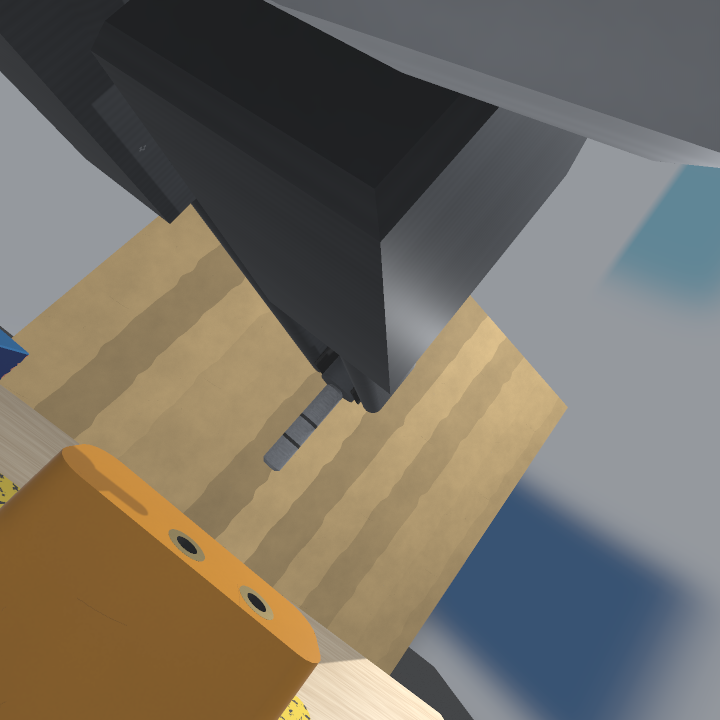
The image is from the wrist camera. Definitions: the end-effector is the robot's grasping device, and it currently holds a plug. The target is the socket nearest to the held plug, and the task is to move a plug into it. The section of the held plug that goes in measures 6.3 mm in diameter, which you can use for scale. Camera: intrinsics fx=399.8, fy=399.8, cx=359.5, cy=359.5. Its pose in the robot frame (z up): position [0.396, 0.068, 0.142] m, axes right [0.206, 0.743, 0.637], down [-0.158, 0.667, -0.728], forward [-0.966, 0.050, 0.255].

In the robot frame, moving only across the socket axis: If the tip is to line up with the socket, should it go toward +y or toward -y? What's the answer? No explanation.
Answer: -y
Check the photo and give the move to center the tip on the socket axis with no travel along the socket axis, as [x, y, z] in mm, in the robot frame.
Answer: [0.4, -2.7, 0.0]
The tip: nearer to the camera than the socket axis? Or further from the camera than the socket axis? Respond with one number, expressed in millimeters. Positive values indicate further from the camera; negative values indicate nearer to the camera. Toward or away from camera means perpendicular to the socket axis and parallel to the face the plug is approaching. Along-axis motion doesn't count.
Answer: 1
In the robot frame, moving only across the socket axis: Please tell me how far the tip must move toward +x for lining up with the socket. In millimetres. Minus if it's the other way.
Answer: 0
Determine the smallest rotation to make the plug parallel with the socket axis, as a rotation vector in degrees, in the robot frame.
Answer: [0, 0, 0]
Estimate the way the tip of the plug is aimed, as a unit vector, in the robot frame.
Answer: [0.00, 0.00, -1.00]
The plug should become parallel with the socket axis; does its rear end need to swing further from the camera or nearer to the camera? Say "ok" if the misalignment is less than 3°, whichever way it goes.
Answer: ok
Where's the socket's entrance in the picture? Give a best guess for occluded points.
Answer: x=186, y=545
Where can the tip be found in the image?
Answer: x=269, y=466
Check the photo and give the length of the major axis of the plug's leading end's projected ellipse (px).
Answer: 15 px
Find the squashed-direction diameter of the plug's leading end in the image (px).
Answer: 1 px
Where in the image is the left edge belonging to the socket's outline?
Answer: x=177, y=536
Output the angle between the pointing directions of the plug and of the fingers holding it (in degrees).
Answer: 95°
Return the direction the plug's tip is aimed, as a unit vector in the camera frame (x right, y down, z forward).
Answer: [-0.64, 0.73, -0.26]
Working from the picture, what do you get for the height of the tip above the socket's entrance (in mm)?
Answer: 29 mm
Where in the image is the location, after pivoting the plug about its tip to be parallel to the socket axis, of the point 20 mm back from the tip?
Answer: x=315, y=413
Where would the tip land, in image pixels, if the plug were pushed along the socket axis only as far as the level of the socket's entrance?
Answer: x=195, y=551
